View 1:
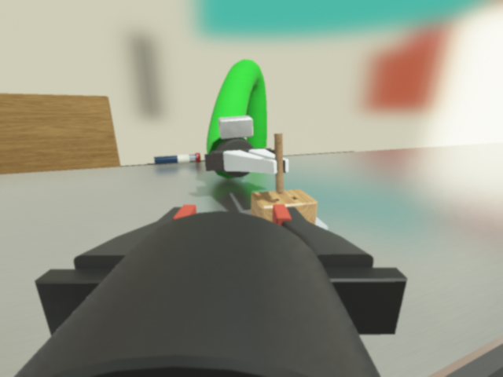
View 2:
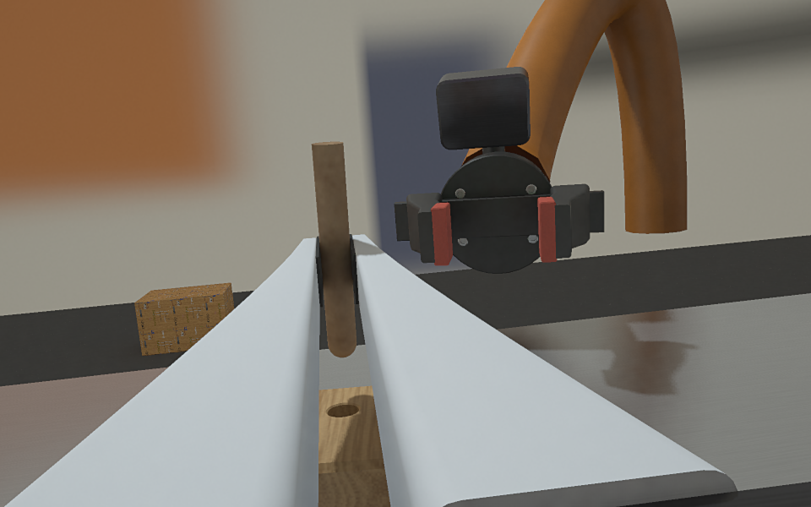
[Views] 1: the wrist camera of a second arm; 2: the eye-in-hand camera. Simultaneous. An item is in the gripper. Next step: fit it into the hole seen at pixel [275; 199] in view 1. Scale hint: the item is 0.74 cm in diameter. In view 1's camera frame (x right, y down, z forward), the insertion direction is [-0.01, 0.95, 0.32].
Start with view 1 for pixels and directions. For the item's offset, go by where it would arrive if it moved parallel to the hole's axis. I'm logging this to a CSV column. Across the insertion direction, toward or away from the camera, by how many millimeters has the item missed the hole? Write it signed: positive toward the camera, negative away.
10.2
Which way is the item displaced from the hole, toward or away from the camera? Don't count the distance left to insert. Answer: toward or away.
toward
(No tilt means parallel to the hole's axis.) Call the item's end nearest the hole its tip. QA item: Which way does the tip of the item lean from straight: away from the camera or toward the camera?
The tip leans 6° toward the camera.
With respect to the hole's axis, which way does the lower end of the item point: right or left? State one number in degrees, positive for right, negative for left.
+4
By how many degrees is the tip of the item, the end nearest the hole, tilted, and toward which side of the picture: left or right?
4° to the right
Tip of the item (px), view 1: (279, 193)
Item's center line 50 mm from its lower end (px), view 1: (278, 138)
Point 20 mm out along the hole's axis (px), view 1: (276, 180)
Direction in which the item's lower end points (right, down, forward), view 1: [0.05, 0.98, 0.20]
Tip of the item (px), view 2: (343, 356)
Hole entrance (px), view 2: (343, 409)
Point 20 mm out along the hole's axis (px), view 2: (335, 329)
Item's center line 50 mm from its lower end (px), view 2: (328, 161)
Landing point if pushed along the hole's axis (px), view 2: (346, 392)
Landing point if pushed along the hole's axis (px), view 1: (279, 203)
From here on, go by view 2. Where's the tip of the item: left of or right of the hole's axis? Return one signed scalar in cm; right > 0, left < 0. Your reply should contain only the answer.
+0.13
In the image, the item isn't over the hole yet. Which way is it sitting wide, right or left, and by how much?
Right, 1.3 mm
